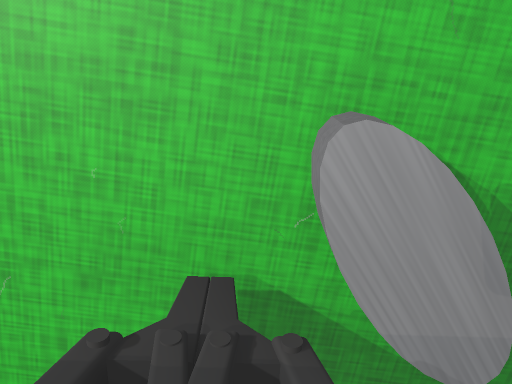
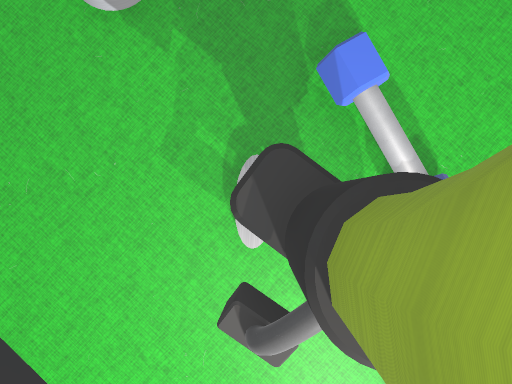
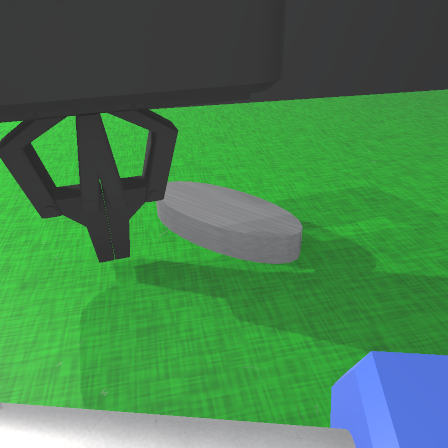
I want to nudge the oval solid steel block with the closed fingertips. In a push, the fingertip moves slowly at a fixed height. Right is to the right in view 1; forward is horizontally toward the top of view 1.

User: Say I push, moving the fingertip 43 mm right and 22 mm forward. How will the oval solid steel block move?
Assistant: It slides, and turns clockwise by about 25° (seen from above).

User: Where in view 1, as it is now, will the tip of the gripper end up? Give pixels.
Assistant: (367, 225)

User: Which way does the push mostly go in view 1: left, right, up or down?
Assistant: right

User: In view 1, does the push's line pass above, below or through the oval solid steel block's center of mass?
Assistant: Above it

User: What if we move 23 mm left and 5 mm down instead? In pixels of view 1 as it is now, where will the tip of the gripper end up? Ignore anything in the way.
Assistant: (134, 286)
